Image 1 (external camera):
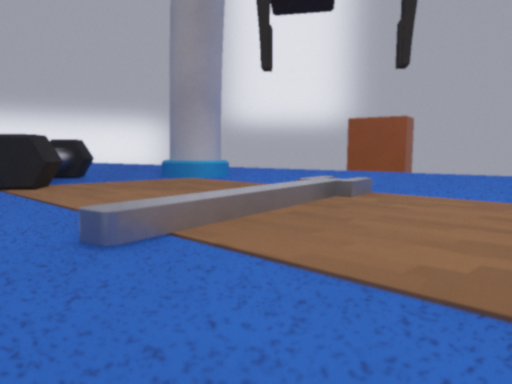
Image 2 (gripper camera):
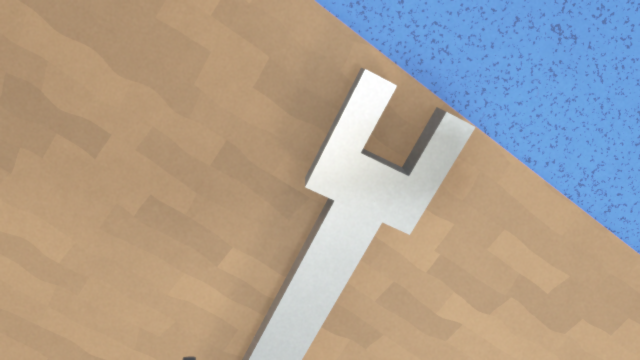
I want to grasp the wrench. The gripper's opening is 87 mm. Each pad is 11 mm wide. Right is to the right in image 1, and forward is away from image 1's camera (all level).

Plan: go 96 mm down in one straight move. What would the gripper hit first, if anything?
The table
